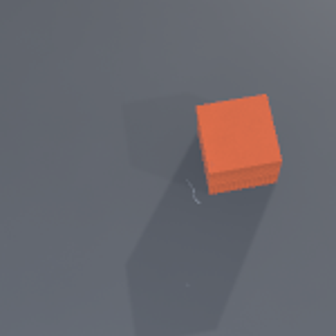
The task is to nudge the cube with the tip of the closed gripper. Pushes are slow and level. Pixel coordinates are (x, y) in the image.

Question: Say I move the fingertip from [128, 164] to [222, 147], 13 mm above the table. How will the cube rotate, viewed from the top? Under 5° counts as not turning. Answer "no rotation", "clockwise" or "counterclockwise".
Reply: no rotation
